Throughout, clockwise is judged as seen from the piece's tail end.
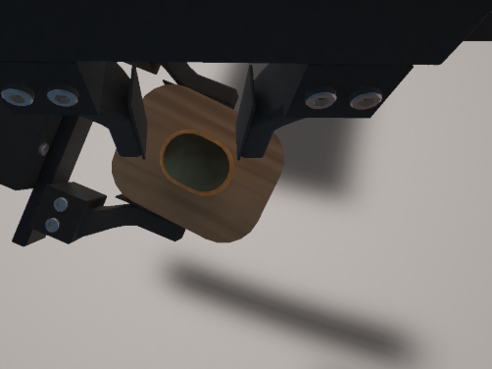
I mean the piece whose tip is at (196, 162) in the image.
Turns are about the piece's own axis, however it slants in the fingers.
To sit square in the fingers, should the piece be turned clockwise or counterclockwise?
Clockwise
